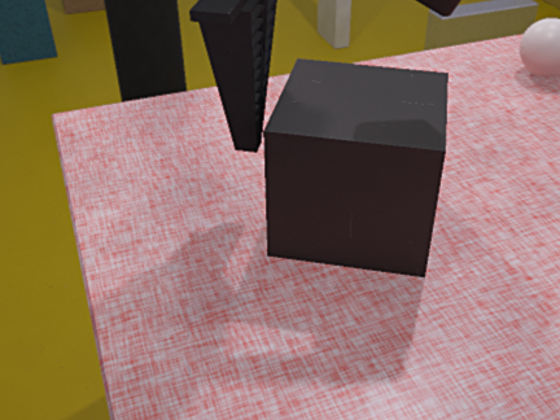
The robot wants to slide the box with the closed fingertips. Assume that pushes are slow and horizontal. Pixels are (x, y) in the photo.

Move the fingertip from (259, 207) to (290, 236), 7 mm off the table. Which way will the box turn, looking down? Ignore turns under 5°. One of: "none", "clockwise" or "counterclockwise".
counterclockwise
